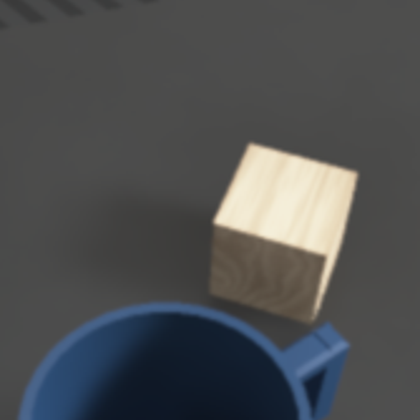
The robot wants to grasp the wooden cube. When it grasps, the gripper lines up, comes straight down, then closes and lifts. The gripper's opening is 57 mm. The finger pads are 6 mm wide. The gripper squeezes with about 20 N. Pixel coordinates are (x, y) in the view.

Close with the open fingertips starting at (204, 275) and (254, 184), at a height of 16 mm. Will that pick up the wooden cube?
Yes
